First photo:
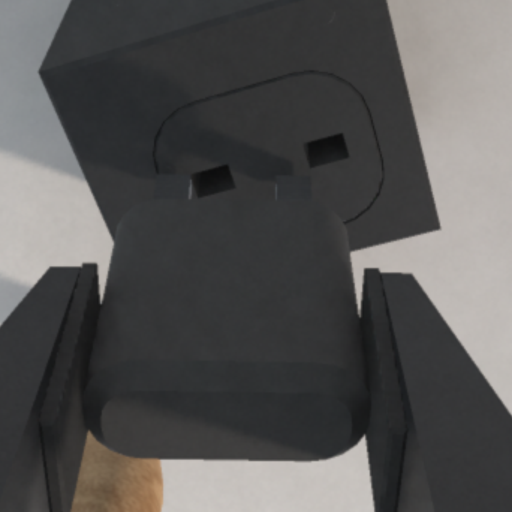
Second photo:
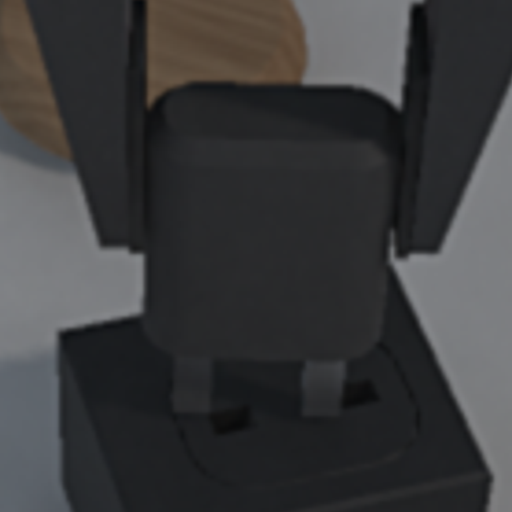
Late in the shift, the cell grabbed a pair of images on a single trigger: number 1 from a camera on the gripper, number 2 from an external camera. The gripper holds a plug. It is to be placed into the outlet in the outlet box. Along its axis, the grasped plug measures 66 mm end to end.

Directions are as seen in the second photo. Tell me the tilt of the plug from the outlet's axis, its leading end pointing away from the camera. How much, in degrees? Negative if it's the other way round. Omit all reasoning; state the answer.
+1
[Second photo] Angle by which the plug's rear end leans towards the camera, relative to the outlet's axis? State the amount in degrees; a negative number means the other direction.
+1
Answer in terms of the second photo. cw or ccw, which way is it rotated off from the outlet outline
cw
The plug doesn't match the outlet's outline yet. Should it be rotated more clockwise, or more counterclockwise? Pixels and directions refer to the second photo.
It should be rotated more counterclockwise.
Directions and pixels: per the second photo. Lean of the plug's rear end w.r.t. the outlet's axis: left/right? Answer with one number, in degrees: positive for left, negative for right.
0
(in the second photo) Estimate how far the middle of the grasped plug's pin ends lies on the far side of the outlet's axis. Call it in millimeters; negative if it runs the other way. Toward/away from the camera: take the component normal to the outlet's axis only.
-3
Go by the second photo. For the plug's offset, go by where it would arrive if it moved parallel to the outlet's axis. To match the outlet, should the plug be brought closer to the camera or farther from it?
Farther
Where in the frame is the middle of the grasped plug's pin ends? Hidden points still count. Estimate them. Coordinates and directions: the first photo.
(233,183)
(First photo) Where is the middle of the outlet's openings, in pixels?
(268,166)
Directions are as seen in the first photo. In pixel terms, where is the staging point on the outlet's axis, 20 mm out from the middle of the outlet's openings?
(269,220)
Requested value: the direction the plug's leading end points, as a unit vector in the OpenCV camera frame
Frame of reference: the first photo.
[0.02, -0.57, 0.82]
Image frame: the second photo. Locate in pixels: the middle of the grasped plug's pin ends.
(256,407)
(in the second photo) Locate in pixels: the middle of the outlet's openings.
(293,407)
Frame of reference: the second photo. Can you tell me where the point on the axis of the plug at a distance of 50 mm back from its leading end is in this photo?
(270,188)
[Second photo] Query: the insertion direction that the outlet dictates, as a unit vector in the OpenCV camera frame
[0.01, 0.55, 0.83]
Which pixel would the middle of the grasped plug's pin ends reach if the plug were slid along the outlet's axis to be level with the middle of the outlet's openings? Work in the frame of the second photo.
(255,416)
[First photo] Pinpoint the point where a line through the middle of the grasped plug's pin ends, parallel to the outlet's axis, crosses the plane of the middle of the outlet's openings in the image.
(233,177)
